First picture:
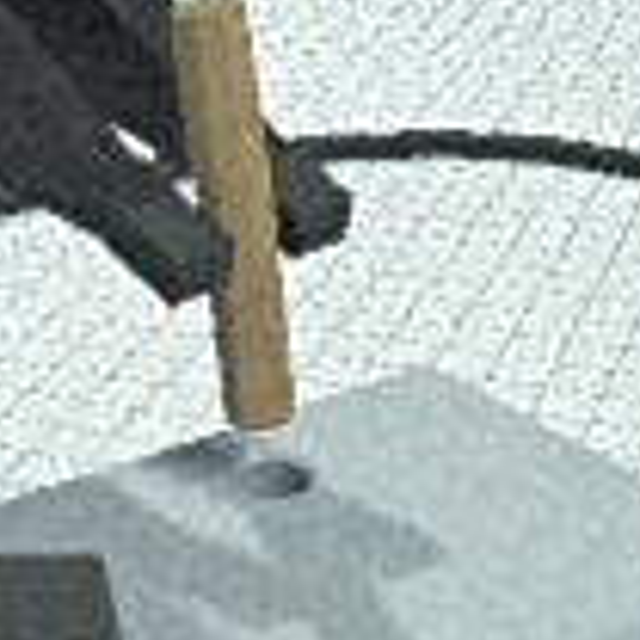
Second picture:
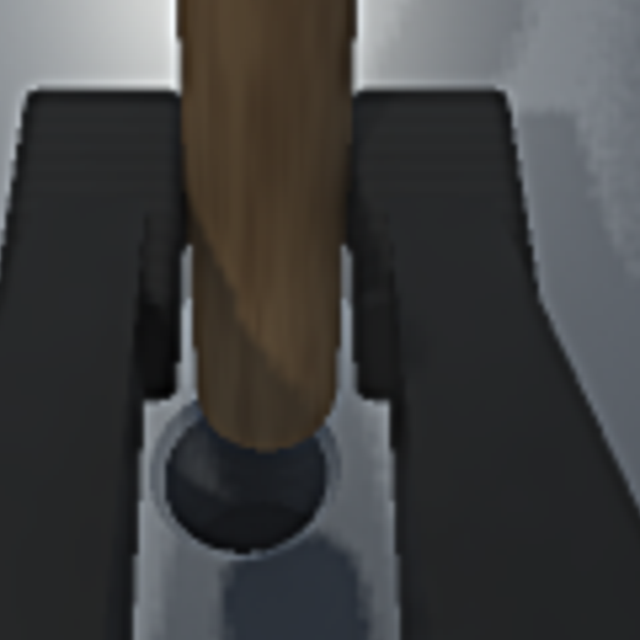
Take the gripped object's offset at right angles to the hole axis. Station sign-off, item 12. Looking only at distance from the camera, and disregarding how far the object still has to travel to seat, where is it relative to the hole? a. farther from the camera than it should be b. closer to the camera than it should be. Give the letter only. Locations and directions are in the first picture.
b

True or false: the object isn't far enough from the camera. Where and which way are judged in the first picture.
True

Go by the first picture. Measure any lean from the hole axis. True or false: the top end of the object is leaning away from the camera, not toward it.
True

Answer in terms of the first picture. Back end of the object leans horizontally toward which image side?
Left

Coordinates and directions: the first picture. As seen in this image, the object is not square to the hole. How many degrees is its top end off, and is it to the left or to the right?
6 degrees, to the left

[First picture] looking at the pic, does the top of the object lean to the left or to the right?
left

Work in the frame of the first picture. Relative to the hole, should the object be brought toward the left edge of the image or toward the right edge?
It should be brought toward the right edge.

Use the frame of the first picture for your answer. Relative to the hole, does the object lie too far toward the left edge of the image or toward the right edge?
It lies too far toward the left edge.

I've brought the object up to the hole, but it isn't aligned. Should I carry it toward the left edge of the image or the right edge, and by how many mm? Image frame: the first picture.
The right edge, 1 mm
